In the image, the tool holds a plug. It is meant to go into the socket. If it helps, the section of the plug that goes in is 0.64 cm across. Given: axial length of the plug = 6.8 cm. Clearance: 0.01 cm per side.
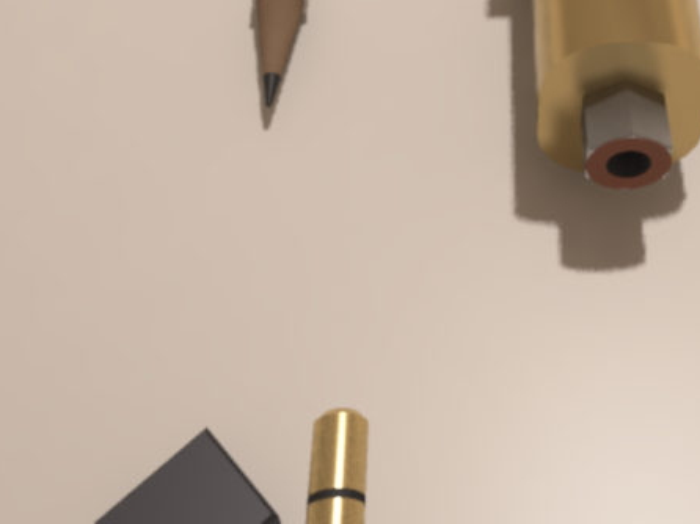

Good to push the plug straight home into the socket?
Not yet. Tilt the plug's back end 2° left, pivoting on its tip. Move the plug 37 mm right and 2 mm farther from the camera. Then guide it straight in.
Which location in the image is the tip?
(341, 416)
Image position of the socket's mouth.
(628, 164)
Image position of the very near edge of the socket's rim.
(630, 150)
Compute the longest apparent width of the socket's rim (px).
46
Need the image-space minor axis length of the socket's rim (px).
27
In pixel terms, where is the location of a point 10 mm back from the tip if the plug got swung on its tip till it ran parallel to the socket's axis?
(332, 508)
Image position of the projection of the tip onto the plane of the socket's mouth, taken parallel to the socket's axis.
(366, 161)
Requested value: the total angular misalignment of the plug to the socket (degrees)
2
